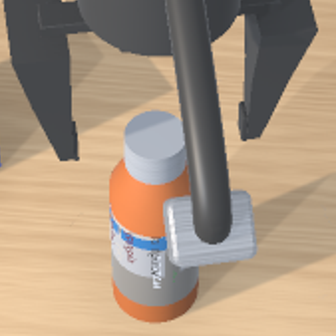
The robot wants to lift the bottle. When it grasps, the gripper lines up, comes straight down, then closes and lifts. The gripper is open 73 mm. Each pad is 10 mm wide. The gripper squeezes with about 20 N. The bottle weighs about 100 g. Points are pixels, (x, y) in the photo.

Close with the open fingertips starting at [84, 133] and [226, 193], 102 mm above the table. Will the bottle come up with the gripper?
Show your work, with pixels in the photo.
Way in: clear.
The fingers overlap it by 19 mm from their tips.
Width at the pads: 27 mm
Once gripped, the pads press on it head-on.
Weight: about 100 g
Center of mass: [155, 224], 1 mm horizontally from the middle of where it's gripped
The pads can hold that.
Answer: Yes.
